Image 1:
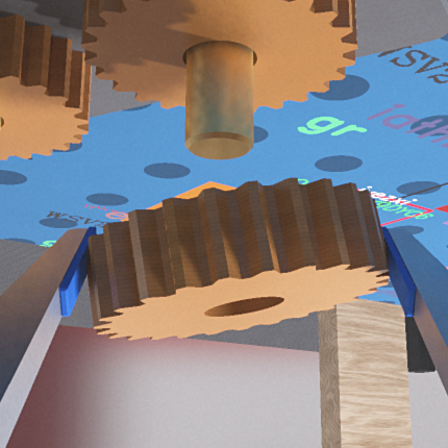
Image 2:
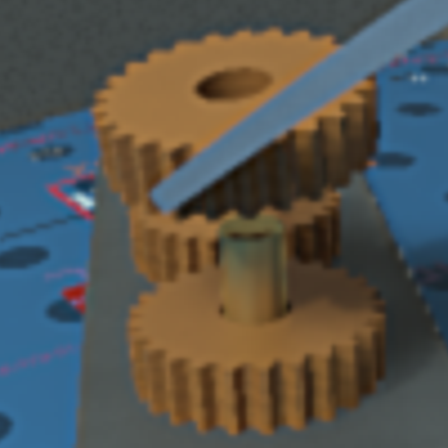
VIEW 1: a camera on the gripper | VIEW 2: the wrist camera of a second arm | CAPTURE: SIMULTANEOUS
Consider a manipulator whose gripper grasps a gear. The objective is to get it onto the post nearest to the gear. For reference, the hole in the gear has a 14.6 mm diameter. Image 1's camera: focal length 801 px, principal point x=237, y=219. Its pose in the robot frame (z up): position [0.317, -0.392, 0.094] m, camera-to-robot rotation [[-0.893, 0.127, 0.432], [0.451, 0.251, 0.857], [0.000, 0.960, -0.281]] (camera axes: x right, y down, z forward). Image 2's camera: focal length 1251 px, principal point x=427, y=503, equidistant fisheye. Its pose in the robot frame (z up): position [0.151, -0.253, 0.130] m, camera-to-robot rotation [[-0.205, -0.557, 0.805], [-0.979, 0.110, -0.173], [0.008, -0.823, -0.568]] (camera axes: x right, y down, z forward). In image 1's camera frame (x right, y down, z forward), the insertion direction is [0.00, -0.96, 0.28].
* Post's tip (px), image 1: x=219, y=149
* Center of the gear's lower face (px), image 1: x=230, y=231
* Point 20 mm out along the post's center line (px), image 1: x=218, y=252
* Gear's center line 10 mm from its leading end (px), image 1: x=240, y=284
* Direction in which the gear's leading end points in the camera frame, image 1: [-0.17, -0.94, 0.28]
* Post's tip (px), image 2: x=250, y=223
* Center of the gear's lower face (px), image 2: x=242, y=150
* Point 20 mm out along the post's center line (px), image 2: x=245, y=128
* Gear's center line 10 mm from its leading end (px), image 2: x=236, y=104
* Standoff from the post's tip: 16.1 mm
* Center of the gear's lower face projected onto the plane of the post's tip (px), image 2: x=246, y=227
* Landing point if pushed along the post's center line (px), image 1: x=231, y=149

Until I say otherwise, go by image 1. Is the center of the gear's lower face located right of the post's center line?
Yes

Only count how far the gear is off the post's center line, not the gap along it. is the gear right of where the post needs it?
yes

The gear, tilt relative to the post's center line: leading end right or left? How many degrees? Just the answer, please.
10.0° left

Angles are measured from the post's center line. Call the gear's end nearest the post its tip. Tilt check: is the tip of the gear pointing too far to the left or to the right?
left
